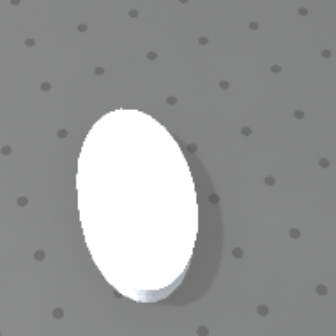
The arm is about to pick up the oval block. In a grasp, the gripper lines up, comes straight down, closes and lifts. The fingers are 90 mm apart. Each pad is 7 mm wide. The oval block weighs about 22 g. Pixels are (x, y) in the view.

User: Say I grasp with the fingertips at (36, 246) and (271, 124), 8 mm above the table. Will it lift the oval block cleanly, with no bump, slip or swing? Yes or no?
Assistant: Yes
